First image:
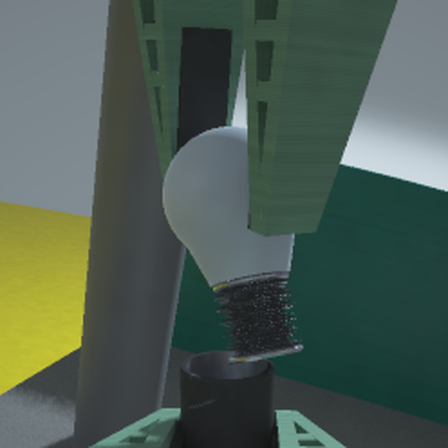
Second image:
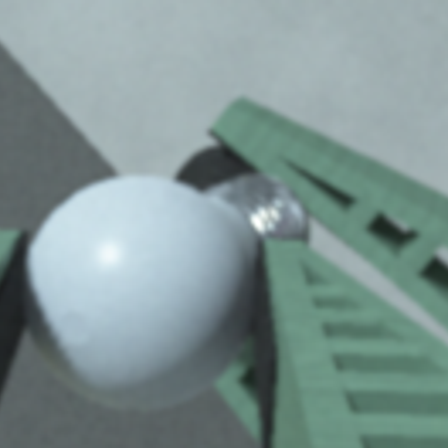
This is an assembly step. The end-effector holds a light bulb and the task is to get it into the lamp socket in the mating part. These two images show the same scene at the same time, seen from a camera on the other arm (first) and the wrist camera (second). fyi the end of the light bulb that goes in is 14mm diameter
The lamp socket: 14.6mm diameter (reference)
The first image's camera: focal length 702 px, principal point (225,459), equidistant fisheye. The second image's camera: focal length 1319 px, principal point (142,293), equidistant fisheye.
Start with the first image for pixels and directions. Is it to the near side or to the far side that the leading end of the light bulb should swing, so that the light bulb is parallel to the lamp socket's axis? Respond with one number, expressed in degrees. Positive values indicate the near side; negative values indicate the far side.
-19
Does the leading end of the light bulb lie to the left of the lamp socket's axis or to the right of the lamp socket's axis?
right
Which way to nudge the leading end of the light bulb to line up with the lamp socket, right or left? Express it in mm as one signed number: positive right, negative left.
-7
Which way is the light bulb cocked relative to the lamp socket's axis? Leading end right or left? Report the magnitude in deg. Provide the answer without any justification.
right, 12°
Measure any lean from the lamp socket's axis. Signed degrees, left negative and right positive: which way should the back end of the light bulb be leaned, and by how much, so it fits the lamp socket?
+12°
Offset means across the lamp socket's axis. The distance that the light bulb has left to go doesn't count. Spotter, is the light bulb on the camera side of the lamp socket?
Yes
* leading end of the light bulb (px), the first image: (266,357)
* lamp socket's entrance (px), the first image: (226,364)
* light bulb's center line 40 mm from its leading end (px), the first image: (220,139)
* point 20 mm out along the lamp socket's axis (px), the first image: (226,255)
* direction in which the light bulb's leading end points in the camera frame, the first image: [0.20, 0.97, 0.15]
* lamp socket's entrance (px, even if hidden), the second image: (212,248)
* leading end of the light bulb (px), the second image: (262,226)
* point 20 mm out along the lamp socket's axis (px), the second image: (193,301)
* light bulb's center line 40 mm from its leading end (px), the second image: (84,323)
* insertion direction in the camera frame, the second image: [0.16, -0.33, 0.93]
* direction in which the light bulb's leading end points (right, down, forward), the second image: [0.51, -0.28, 0.81]
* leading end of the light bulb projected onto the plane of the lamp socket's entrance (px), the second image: (263,220)
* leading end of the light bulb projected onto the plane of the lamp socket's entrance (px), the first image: (265,371)
